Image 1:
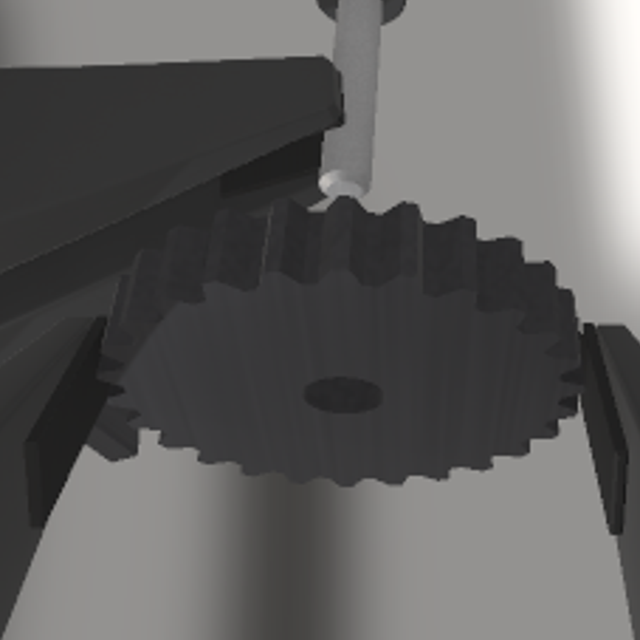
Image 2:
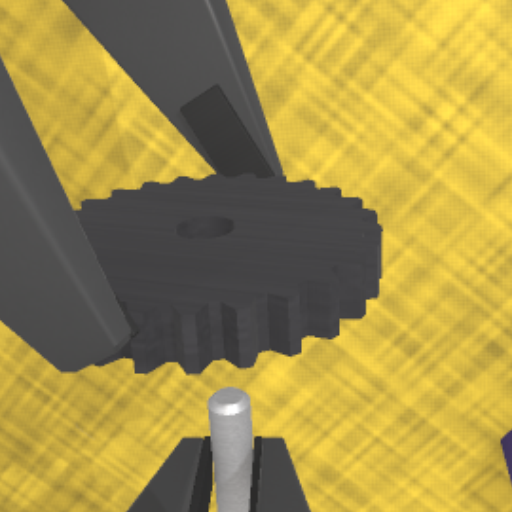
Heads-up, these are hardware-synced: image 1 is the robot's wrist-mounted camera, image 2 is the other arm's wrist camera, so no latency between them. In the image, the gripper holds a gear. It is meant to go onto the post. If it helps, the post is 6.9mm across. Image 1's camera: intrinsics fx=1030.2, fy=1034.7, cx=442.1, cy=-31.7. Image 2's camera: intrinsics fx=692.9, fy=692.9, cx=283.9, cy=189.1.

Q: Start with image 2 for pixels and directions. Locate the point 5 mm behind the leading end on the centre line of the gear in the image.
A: (206, 245)

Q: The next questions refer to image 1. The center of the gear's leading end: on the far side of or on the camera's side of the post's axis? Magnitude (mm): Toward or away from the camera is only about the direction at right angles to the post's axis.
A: 2.8 mm to the camera's side

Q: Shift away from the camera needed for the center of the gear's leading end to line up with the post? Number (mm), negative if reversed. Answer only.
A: 2.8

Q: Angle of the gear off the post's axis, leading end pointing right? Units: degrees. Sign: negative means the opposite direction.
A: 0

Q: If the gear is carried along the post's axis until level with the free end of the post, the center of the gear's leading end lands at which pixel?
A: (359, 180)

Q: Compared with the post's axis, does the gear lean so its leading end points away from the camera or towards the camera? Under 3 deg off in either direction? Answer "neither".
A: neither

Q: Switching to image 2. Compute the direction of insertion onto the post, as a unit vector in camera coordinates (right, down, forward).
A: [0.04, 0.94, 0.33]

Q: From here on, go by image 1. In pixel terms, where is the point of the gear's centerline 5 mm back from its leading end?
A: (345, 369)

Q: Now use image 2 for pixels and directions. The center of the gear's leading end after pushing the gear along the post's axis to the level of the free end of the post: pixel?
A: (218, 386)

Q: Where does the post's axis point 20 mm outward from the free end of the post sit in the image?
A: (219, 284)

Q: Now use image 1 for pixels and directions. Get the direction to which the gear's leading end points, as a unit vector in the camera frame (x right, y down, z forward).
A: [0.00, -0.69, 0.72]

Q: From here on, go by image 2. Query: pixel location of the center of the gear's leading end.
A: (209, 275)

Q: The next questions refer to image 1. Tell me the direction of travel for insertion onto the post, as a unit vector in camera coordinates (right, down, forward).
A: [0.00, -0.69, 0.72]

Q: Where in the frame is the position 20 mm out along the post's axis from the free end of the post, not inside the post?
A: (332, 335)

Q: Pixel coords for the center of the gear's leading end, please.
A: (348, 327)

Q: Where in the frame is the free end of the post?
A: (344, 191)

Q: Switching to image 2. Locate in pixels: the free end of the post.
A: (228, 395)

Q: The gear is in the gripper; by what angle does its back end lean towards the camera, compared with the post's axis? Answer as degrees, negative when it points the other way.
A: 0

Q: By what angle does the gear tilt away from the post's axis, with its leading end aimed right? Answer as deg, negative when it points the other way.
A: 0
